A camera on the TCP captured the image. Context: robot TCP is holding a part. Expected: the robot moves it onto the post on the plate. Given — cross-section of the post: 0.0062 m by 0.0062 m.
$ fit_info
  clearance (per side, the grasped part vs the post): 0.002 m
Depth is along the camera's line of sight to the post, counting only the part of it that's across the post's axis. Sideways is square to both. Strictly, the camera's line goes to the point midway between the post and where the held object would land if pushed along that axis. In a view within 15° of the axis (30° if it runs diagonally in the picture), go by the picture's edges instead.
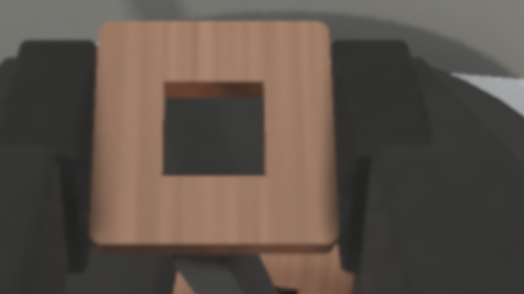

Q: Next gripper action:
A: Swing the part's tail end 9 degrees left and 6 degrees farther from the camera, pivoting on its leading end. Twist it 11 degrees clockwise, as seen from its tail end. Shift the part 5.3 mm left and 6.6 mm closer to the camera. Then push it straight on.
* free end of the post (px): [205, 237]
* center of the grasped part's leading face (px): [213, 142]
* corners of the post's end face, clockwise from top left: [186, 210], [234, 216], [225, 265], [176, 258]
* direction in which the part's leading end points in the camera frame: [0.00, 0.41, 0.91]
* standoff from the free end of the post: 5.7 mm
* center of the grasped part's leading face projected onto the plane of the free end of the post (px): [223, 163]
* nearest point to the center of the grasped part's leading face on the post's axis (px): [195, 219]
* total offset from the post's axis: 8.4 mm
